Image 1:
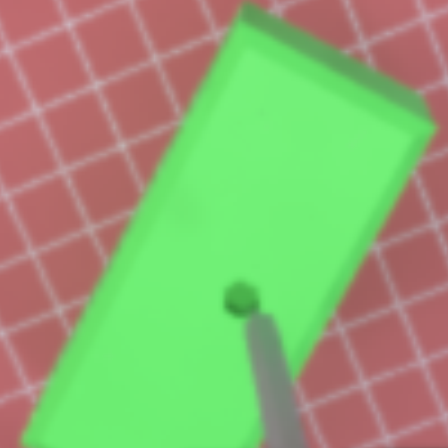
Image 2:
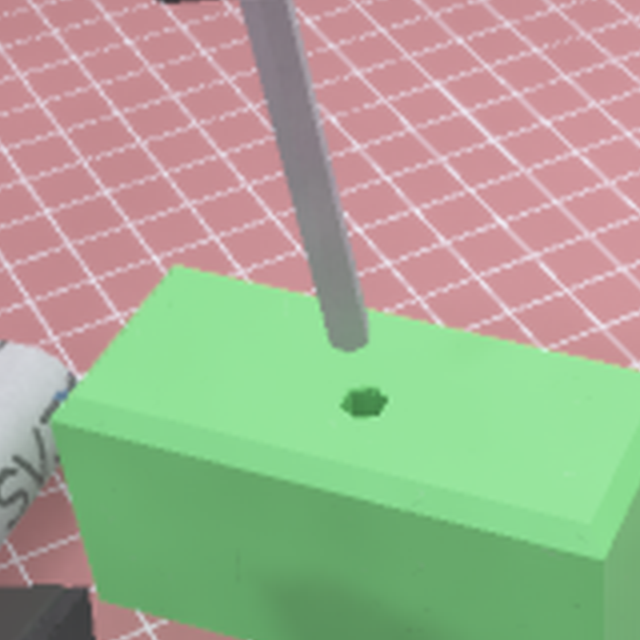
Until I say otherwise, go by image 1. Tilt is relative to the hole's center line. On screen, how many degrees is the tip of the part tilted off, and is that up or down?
5°, up
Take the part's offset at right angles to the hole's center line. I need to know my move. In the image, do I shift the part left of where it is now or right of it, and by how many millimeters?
Left of it, 2.3 mm
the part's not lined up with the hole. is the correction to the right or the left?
to the left
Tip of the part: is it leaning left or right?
Left.
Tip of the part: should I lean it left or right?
Right.
